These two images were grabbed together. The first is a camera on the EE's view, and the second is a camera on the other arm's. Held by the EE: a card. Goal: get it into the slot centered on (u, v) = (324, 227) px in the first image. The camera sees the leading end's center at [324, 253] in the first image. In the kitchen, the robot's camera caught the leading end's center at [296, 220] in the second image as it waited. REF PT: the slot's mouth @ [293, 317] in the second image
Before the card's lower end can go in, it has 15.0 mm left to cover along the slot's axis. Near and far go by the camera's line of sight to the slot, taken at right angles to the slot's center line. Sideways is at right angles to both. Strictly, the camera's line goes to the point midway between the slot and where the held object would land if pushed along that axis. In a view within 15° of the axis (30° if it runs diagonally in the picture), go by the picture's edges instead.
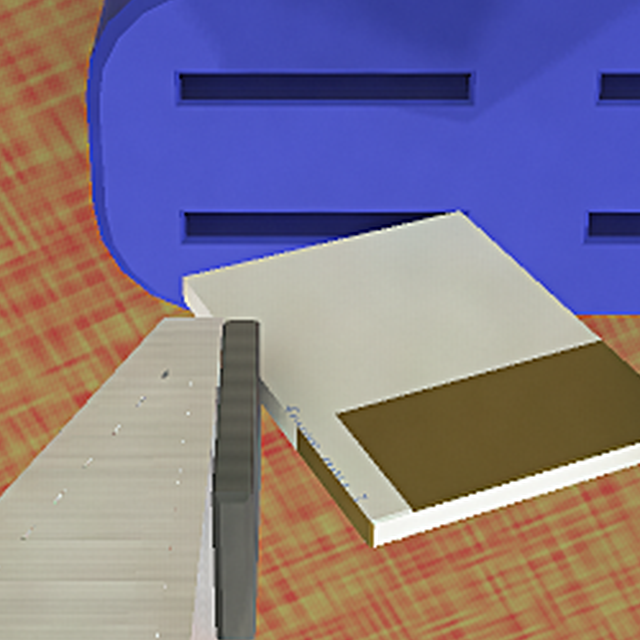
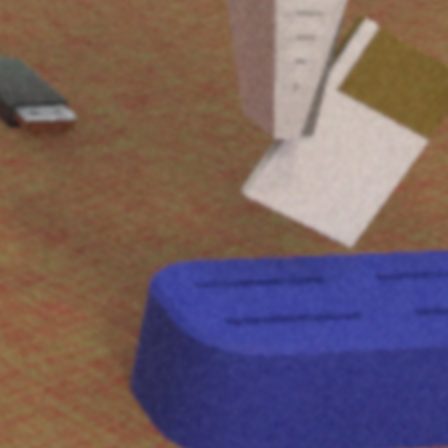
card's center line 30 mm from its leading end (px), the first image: [522, 467]
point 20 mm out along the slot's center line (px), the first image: [326, 358]
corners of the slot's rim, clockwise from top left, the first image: [184, 214], [464, 214], [463, 239], [185, 239]
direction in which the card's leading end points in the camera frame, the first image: [-0.42, -0.42, 0.80]
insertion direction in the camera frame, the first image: [0.00, -0.47, 0.88]
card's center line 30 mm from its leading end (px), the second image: [409, 59]
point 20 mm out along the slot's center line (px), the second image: [322, 208]
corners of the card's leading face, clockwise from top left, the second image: [240, 191], [344, 242], [350, 247], [245, 196]
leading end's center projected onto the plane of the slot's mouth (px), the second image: [275, 299]
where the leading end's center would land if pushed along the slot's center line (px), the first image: [323, 161]
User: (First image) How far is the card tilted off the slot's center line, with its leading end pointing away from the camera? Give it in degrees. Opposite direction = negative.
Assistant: 0
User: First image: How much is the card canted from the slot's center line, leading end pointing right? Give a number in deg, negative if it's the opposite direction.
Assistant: -25
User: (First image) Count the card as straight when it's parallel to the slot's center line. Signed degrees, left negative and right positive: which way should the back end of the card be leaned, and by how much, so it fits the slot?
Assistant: -25°
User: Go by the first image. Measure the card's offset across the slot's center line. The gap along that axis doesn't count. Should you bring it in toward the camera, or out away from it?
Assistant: Out away from it
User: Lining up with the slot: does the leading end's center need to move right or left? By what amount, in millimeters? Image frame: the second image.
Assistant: right, 4 mm
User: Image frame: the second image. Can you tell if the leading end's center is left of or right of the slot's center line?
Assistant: left
